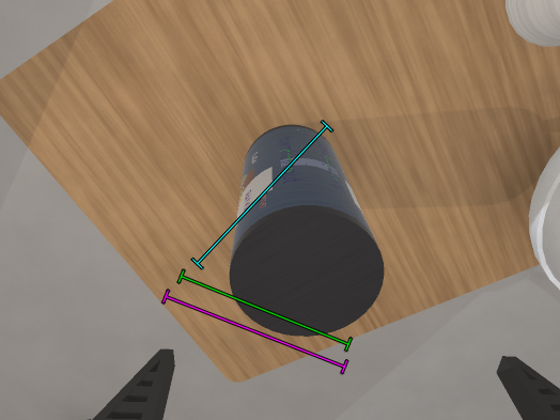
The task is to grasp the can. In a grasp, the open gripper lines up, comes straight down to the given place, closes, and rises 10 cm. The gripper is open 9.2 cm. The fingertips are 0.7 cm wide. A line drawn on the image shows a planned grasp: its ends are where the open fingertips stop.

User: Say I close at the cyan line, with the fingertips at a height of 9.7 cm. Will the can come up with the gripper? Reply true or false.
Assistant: false
